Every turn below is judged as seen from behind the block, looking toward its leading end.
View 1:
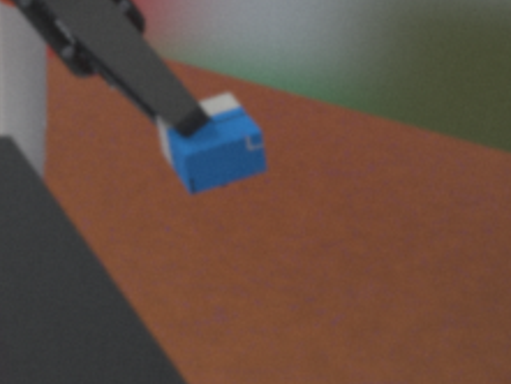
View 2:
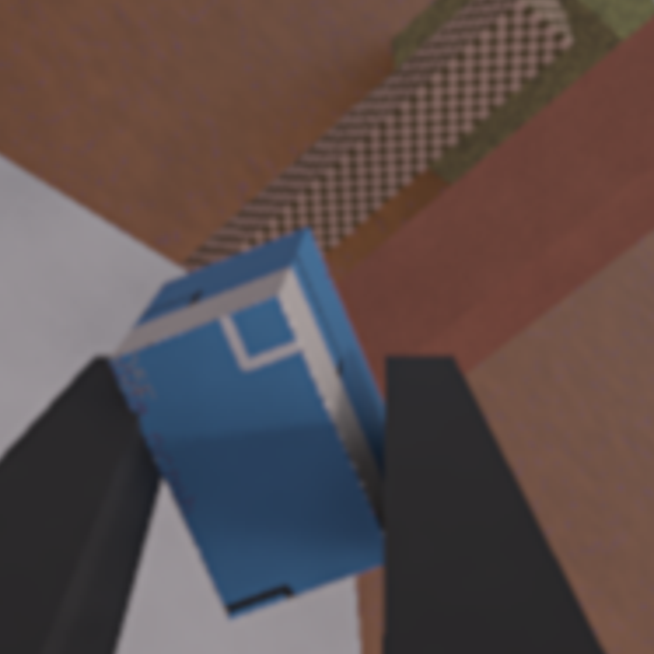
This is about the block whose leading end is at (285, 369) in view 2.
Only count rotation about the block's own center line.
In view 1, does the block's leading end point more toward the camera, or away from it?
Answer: Toward
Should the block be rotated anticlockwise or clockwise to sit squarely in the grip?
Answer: Clockwise
